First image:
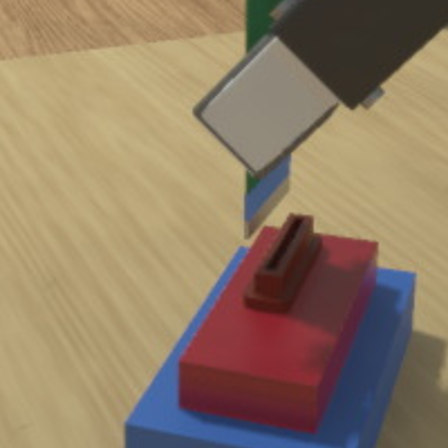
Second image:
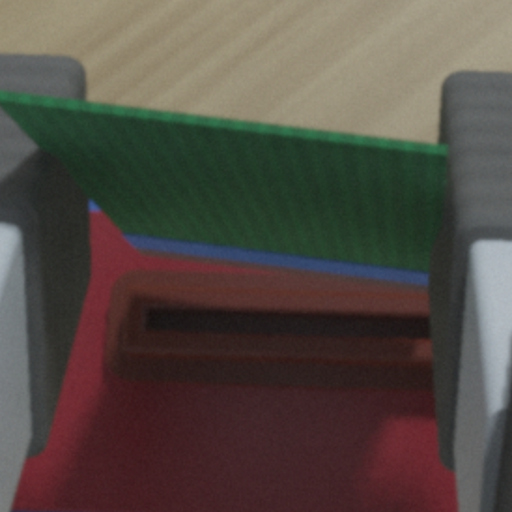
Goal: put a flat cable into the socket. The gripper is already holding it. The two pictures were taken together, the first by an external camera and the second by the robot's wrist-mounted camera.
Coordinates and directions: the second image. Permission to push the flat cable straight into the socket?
Not yet. Tilt the flat cable's top 2° to the right, pivoting on its lower end. Turn it 6° anticlockwise, as seen from its top. Shift the flat cable 3.8 mm toward the bottom of the picture. Then guide it straight in.

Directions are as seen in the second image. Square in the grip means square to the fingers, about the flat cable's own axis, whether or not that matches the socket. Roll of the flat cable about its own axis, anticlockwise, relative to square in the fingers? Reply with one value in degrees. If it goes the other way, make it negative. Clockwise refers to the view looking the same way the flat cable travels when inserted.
-6

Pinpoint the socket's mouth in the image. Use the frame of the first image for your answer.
(285,241)

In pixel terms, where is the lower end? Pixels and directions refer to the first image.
(268,213)

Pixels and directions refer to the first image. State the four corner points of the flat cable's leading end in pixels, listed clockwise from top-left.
(286,189), (289,190), (248,239), (244,238)

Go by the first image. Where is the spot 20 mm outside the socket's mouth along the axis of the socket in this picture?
(288,152)

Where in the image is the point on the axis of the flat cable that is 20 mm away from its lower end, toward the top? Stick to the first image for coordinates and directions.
(268,125)

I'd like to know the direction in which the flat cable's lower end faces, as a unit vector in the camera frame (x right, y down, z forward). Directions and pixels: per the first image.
[0.02, 0.94, 0.35]

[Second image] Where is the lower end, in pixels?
(289,268)

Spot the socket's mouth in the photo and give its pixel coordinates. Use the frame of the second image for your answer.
(295,323)

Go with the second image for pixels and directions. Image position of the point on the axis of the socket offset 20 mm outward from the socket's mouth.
(287,292)

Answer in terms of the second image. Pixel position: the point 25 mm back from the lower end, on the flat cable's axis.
(262,213)

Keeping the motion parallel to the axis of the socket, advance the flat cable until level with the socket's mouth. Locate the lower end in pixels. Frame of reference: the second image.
(291,279)

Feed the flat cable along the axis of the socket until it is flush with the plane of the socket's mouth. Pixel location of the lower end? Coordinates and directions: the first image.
(267,240)
